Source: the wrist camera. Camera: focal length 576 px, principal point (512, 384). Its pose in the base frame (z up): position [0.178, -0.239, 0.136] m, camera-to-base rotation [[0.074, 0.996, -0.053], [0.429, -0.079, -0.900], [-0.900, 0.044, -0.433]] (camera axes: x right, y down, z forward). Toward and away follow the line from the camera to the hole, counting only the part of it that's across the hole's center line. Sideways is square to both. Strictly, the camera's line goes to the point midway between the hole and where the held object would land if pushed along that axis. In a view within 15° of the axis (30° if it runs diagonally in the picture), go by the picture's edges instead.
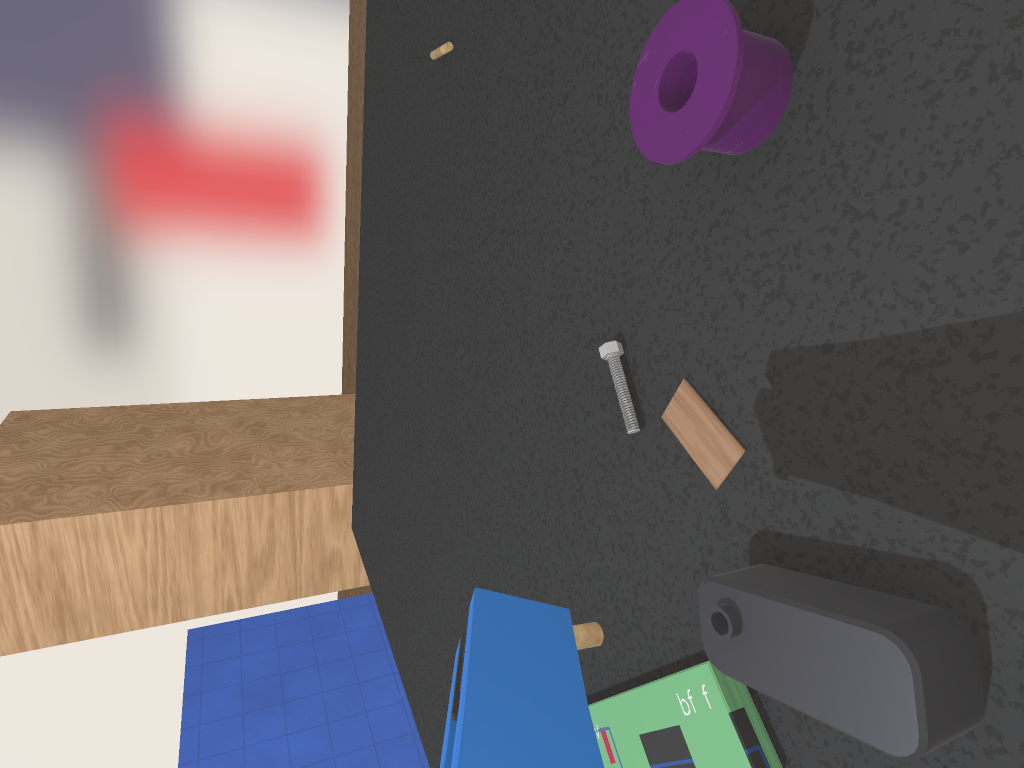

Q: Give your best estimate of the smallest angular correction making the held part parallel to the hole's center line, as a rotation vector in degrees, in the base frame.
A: [6, 7, 0]
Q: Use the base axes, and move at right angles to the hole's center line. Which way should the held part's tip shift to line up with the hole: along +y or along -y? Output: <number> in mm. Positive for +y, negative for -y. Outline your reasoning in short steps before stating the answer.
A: Move down in the image ≈ 5.4 mm, along [0.90, 0.43, 0.00]
Move farther from the camera ≈ 1.2 mm, along [0.43, -0.90, 0.00]
y: 5.4 × 0.43 + 1.2 × -0.9 = 1.2 mm
Answer: 1.2
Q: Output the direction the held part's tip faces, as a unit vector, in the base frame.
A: [0.12, -0.11, -0.99]
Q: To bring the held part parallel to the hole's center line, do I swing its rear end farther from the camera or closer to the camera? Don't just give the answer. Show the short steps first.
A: If it were straight, the held part would be seen about 60° from end-on
It's seen about 51° from end-on
Its rear end leans 60 - 51 = 9° closer to the camera, so its tip points farther from the camera
Answer: Farther
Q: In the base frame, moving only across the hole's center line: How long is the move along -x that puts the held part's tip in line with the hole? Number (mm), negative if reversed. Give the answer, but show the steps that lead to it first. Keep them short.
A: Move down in the image ≈ 5.4 mm, along [0.90, 0.43, 0.00]
Move farther from the camera ≈ 1.2 mm, along [0.43, -0.90, 0.00]
x: 5.4 × 0.9 + 1.2 × 0.43 = 5.4 mm
Answer: -5.4
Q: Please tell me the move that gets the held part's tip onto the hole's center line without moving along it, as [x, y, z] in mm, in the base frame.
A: [5.4, 1.2, 0.0]
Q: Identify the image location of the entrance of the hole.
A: (719, 623)
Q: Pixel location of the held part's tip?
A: (597, 633)
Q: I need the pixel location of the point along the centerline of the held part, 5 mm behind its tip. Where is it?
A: (580, 636)
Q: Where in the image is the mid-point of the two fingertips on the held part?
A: (512, 632)
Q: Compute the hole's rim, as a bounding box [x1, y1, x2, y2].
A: [711, 611, 728, 635]
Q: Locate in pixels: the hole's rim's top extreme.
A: (715, 611)
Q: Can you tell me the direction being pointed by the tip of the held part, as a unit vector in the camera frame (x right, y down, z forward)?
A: [0.85, 0.09, 0.52]
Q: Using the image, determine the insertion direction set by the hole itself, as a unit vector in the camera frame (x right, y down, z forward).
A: [0.90, -0.04, 0.43]
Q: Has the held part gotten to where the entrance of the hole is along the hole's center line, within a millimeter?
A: No
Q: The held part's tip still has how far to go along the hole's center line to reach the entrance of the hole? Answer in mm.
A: 37.1 mm
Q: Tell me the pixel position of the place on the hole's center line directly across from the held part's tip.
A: (601, 658)
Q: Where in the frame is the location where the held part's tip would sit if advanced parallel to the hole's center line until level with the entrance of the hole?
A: (714, 601)
